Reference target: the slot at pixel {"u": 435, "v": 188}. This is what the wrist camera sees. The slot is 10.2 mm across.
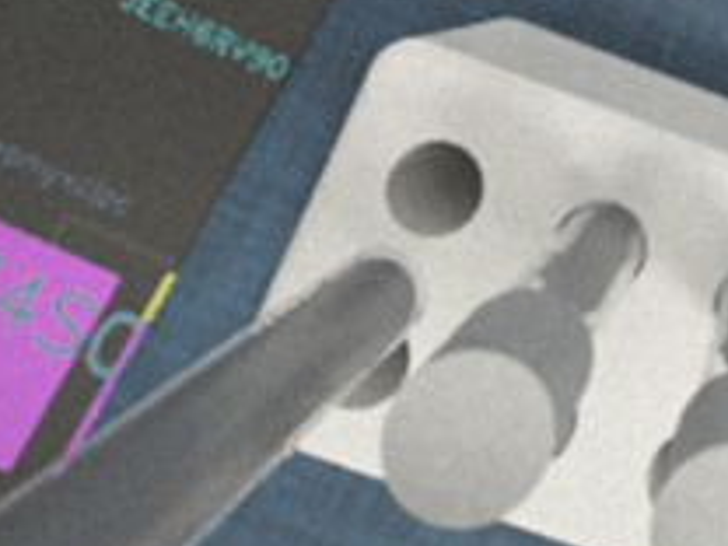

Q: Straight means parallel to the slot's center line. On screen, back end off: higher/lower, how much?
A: Lower, 2°
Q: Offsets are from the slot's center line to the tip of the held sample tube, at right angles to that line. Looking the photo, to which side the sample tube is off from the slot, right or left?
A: Left
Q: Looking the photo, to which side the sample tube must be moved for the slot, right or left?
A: Right
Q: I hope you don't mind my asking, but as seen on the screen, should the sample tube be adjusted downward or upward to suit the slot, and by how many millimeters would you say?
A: Upward, 7.1 mm
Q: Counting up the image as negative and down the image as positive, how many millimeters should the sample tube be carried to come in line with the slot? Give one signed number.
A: -7.1 mm
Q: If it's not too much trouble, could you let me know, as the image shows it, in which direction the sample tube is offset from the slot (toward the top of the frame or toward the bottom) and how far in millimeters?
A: Toward the bottom of the frame, 7.1 mm
